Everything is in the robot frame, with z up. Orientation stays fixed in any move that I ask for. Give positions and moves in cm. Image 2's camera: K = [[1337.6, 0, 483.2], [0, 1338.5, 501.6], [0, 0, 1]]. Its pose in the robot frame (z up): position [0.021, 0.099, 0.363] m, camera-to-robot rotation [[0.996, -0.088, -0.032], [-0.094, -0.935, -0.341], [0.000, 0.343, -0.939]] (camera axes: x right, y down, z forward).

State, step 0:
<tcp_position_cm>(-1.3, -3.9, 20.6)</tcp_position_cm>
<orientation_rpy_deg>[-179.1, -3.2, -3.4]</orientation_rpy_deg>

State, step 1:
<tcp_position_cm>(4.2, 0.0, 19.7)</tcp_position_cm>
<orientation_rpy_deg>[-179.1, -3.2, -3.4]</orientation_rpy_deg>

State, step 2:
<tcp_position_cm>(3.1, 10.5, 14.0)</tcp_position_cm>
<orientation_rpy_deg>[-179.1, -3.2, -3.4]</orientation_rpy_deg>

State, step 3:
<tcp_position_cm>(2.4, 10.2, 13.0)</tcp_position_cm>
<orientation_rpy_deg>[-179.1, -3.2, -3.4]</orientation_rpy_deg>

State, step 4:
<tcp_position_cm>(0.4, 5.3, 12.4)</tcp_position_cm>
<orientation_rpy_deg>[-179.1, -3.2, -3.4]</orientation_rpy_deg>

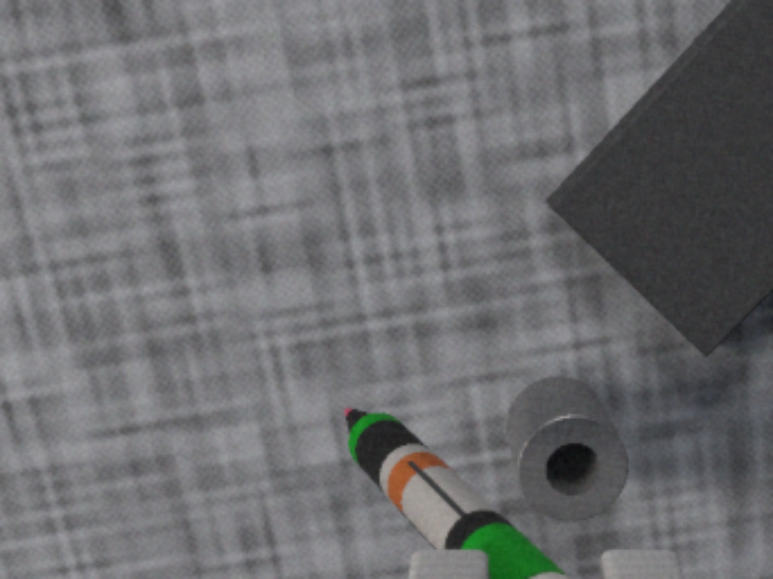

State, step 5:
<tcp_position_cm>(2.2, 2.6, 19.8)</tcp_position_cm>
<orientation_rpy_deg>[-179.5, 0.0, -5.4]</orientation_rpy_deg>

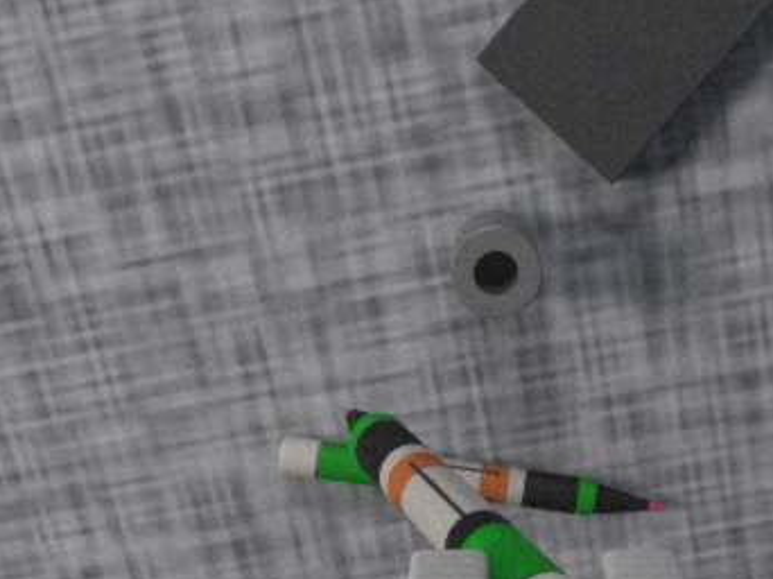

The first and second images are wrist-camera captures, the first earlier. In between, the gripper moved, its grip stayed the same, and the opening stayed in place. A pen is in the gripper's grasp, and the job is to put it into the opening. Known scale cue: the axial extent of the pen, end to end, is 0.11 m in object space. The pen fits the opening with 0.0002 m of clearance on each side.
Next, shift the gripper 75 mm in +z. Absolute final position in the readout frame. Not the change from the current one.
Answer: (2.2, 2.6, 27.3)
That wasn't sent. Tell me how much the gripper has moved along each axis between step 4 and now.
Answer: (1.8, -2.7, 7.4)
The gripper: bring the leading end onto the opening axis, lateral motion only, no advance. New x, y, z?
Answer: (5.3, 3.6, 19.8)
